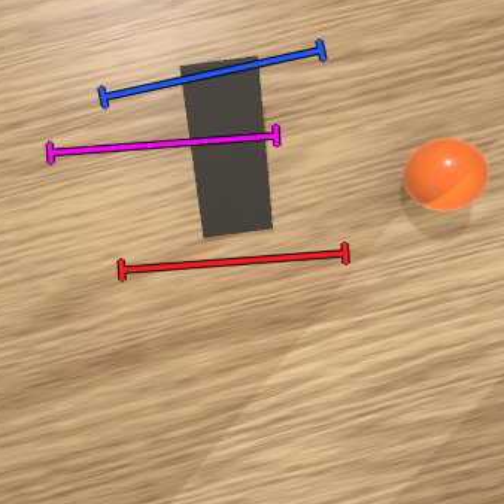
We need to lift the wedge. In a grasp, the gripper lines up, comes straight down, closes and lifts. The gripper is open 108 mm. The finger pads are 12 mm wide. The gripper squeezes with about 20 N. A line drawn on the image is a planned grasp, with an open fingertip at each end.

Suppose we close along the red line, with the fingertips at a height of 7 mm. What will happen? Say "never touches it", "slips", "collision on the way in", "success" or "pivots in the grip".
never touches it
